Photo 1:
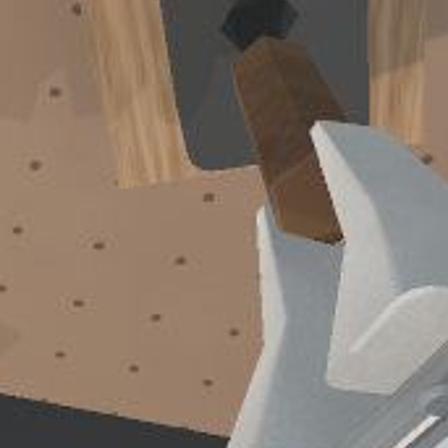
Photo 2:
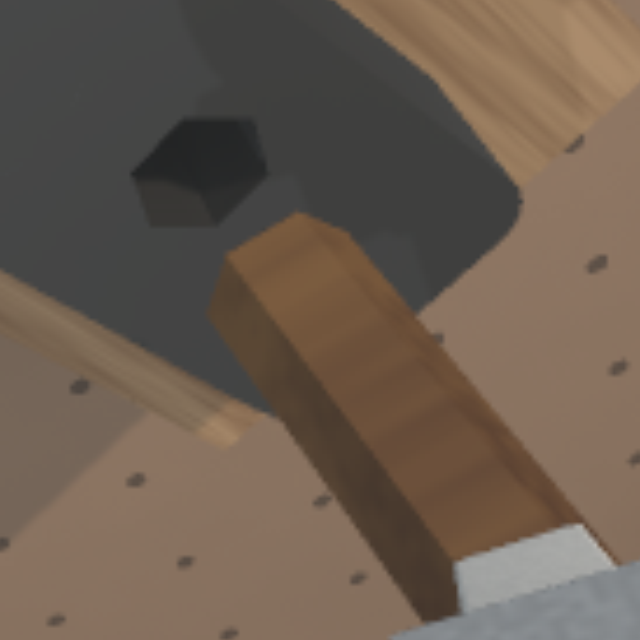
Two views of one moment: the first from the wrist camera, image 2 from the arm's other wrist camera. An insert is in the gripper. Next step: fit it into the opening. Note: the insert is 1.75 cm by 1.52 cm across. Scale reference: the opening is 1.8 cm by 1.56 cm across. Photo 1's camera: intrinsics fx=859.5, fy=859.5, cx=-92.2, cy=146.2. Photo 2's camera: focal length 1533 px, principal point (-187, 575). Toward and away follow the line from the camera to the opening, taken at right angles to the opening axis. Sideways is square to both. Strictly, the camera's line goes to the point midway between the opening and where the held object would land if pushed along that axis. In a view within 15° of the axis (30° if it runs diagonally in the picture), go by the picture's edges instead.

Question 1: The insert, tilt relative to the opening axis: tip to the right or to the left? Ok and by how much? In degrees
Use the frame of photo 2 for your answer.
6° left
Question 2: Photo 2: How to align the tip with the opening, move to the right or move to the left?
Left
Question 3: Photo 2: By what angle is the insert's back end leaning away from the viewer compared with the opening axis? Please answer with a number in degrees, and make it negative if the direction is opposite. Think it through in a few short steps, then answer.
If it were straight, the insert would be seen about 43° from end-on
It's seen about 53° from end-on
Its back end leans 53 - 43 = 10° away from the viewer, so its tip points toward the viewer
So: +10
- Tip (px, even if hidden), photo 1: (269, 71)
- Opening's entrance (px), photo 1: (258, 22)
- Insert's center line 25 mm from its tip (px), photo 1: (288, 114)
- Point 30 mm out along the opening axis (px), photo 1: (287, 86)
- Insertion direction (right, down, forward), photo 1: [0.13, -0.57, 0.81]
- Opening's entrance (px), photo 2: (200, 174)
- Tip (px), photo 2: (272, 270)
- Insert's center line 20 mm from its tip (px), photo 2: (364, 389)
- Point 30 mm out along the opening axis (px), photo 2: (282, 324)
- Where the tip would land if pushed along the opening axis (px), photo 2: (212, 160)
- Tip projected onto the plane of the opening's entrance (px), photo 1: (249, 24)
